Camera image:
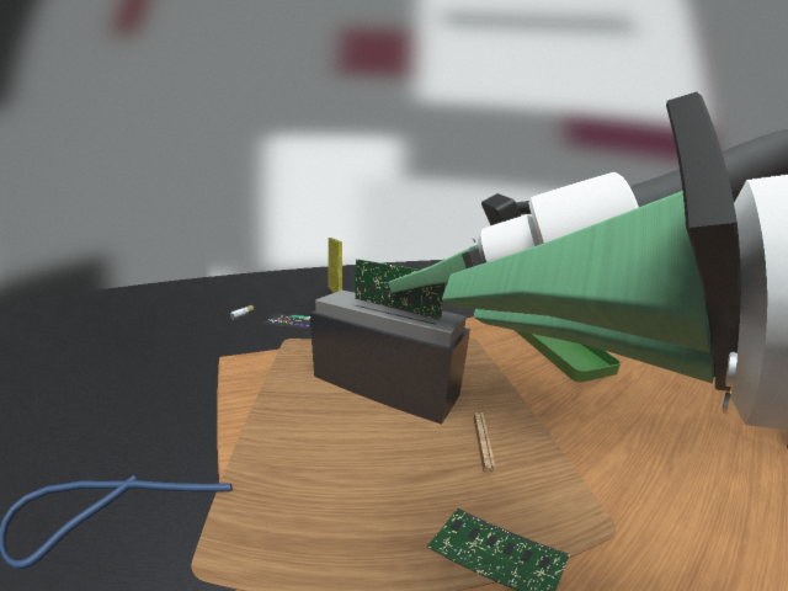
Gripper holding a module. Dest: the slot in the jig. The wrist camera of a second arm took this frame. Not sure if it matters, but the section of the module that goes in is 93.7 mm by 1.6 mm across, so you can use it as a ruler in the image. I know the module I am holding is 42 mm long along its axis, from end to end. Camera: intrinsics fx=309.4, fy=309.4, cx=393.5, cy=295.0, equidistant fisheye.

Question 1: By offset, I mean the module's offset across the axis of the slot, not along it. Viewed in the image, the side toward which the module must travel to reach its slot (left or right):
Left
